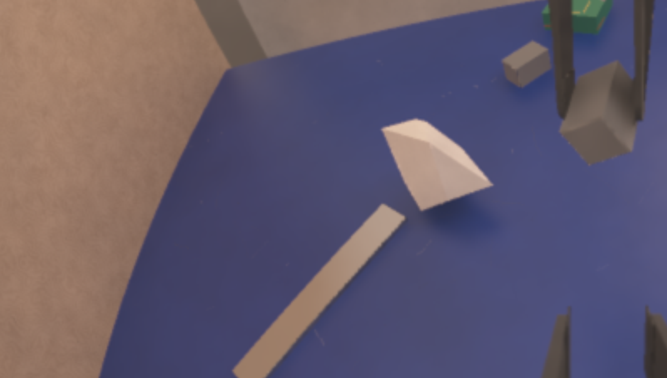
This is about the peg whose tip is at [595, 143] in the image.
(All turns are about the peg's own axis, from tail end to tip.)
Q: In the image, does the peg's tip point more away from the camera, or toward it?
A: Toward
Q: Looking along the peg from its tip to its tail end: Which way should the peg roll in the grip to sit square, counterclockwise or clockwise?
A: Clockwise
